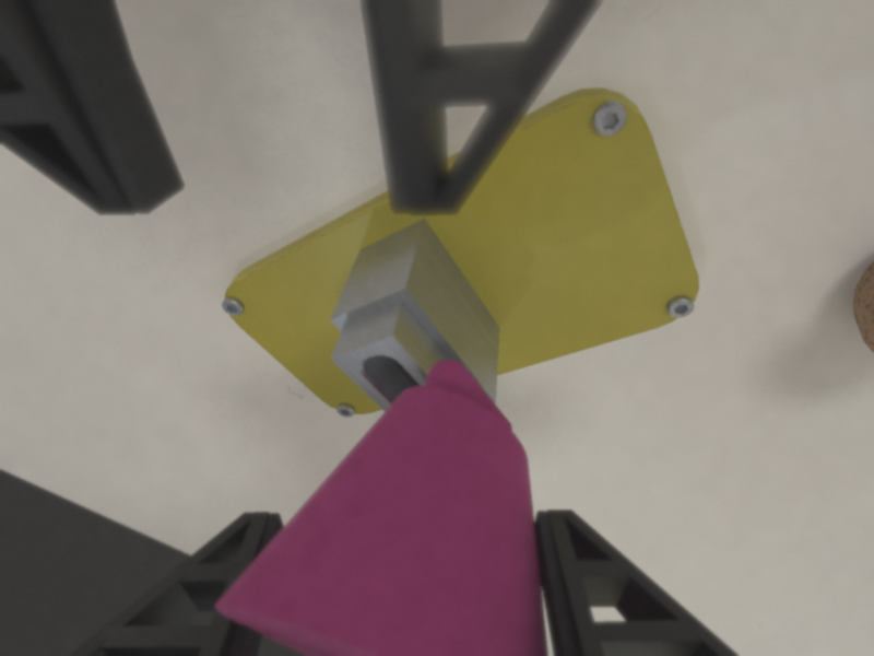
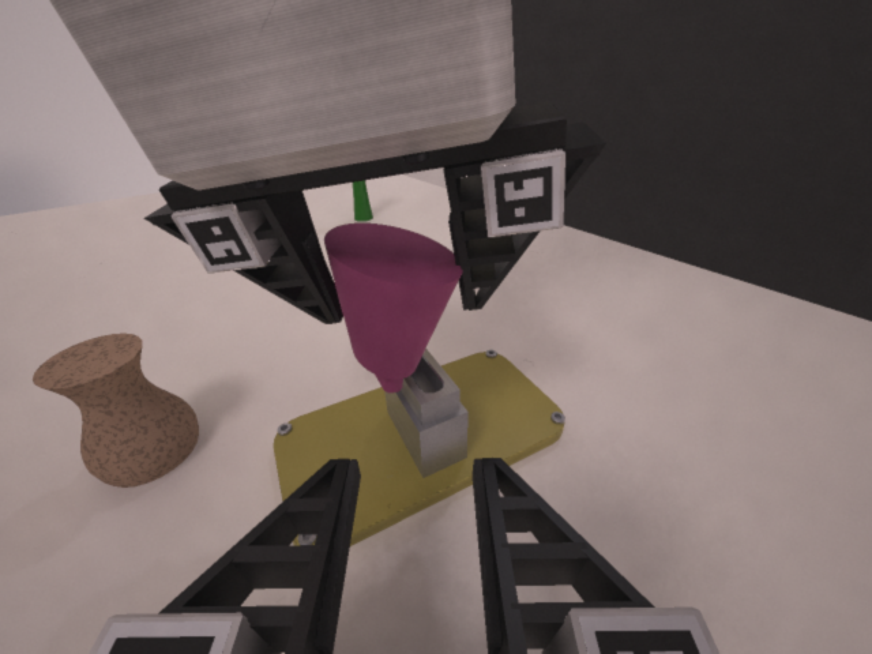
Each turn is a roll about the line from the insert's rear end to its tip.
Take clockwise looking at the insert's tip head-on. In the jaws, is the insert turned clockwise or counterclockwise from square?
clockwise
